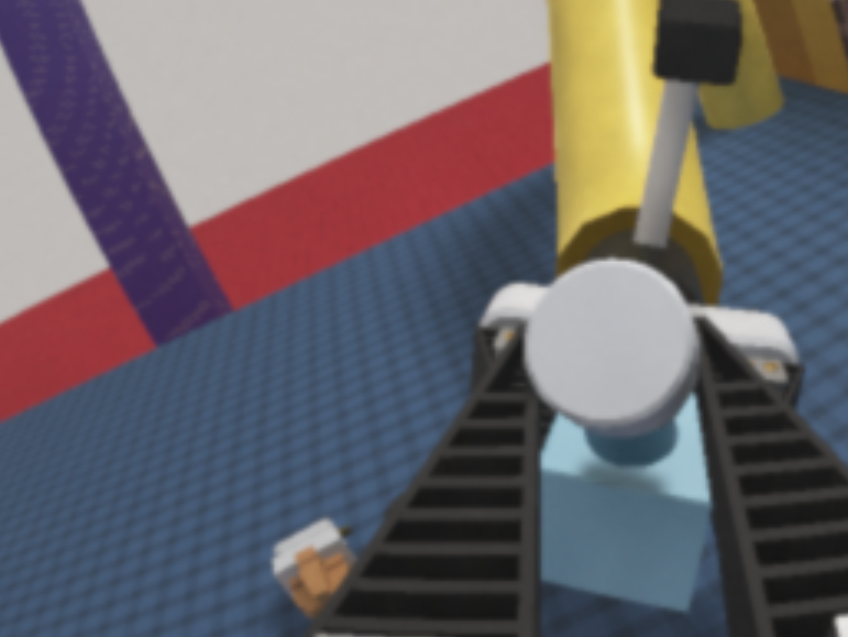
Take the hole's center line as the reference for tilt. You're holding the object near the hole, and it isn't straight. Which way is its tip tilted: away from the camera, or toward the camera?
away
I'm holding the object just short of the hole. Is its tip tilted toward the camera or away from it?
Away from the camera.
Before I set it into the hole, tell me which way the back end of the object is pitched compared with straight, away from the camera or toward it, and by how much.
Toward the camera by 34°
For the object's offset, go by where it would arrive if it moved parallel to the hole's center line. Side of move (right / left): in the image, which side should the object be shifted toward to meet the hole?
Left
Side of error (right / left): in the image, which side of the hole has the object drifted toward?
Right
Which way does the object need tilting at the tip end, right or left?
Left
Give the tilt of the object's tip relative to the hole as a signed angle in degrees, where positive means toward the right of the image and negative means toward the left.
+9°
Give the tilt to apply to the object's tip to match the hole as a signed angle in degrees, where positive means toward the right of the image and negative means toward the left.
-9°
